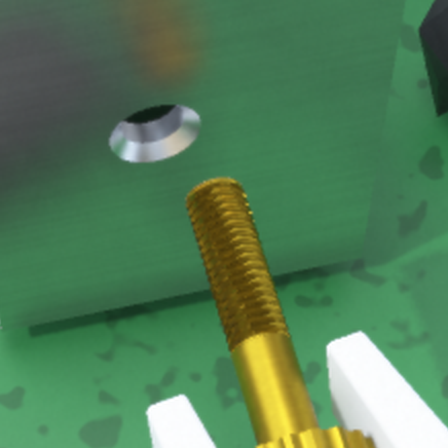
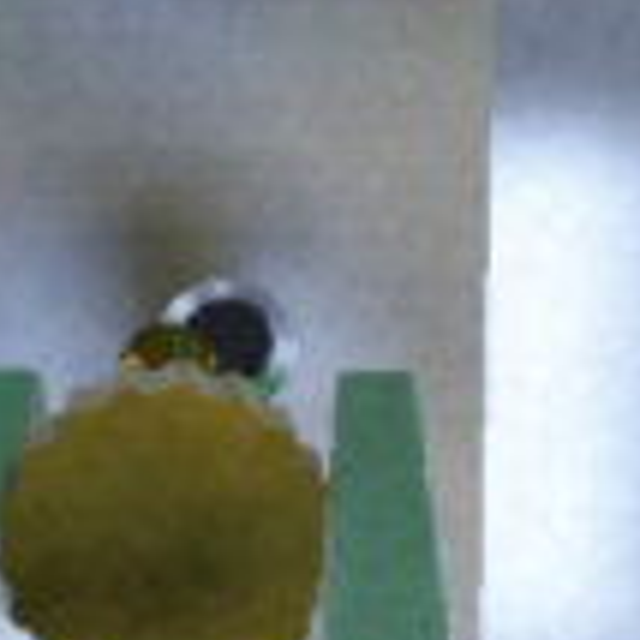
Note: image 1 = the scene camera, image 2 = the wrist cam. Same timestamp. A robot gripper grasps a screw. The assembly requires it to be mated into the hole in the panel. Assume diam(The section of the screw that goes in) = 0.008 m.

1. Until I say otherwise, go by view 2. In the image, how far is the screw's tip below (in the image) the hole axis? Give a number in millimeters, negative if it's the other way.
-0.9

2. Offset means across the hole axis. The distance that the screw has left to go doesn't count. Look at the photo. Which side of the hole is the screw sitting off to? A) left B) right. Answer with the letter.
A
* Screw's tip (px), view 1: (214, 194)
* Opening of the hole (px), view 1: (155, 133)
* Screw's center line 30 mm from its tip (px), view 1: (275, 393)
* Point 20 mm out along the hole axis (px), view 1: (192, 259)
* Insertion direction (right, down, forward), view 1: [-0.24, -0.82, 0.53]
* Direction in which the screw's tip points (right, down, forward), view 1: [-0.23, -0.82, 0.53]
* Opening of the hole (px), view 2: (226, 348)
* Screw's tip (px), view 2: (166, 366)
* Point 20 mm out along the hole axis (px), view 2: (235, 403)
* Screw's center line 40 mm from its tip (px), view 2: (168, 518)
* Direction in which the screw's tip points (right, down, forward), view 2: [-0.14, -0.28, 0.95]
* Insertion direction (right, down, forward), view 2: [-0.13, -0.28, 0.95]
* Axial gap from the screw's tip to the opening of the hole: 10.5 mm
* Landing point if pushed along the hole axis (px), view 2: (166, 340)
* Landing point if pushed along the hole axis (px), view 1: (194, 130)

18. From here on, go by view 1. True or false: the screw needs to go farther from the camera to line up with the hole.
False

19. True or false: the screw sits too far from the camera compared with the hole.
True
